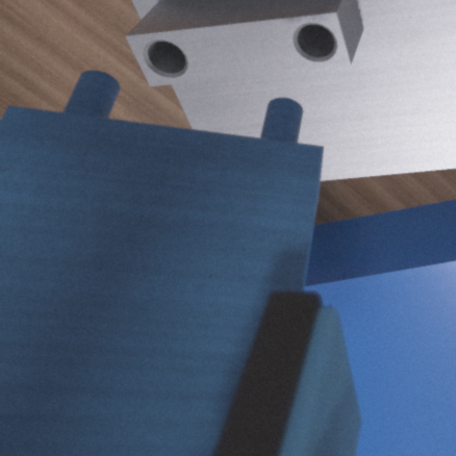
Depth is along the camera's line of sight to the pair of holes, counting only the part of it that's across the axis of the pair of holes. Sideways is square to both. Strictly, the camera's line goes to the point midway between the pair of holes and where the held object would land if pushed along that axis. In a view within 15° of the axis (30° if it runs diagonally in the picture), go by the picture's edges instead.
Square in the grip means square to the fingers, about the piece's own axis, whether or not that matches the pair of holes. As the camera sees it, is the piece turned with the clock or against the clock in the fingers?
with
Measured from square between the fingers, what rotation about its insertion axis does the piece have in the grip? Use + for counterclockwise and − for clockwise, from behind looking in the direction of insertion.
-15°
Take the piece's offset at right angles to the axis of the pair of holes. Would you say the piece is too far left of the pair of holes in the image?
Yes
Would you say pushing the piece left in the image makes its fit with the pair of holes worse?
Yes
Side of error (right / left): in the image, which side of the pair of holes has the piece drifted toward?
Left
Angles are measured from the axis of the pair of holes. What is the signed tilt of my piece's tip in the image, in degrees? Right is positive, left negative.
-11°
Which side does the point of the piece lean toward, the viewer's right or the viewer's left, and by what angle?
The viewer's left, 11°
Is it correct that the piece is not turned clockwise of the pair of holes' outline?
No
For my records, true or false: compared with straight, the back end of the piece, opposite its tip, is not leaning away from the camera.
False
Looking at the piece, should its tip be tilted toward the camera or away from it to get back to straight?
away
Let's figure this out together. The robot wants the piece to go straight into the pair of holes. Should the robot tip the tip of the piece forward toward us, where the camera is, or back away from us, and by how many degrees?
Back away from us, 11 degrees.
